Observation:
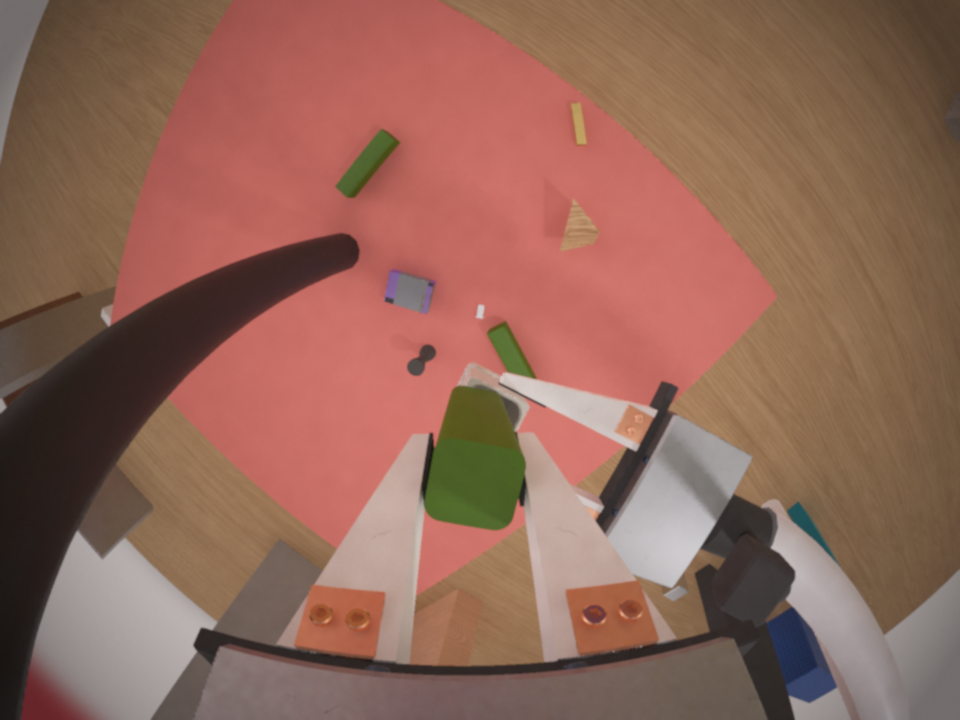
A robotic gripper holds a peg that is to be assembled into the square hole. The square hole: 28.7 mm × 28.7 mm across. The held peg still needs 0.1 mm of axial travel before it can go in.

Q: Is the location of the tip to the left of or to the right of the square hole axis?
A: Left
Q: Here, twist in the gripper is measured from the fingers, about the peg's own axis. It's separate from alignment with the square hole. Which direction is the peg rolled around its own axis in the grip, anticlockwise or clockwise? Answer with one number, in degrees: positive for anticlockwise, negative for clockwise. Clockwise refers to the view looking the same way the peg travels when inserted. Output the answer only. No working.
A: -12
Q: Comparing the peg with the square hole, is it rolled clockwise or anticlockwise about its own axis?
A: Anticlockwise
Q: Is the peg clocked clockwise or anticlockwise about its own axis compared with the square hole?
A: Anticlockwise
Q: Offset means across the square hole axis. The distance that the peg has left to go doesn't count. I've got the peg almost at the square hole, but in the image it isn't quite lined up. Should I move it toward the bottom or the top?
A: bottom
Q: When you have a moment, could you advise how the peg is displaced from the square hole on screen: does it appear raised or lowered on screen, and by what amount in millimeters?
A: Raised, 3.5 mm
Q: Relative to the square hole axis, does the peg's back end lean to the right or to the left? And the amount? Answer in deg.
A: 0 deg
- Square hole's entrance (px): (485, 420)
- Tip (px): (473, 413)
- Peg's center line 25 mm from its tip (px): (473, 426)
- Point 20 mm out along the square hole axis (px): (487, 430)
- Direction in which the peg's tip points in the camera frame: [-0.02, -0.09, 1.00]
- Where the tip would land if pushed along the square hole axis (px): (473, 413)
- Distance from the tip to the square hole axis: 7.1 mm
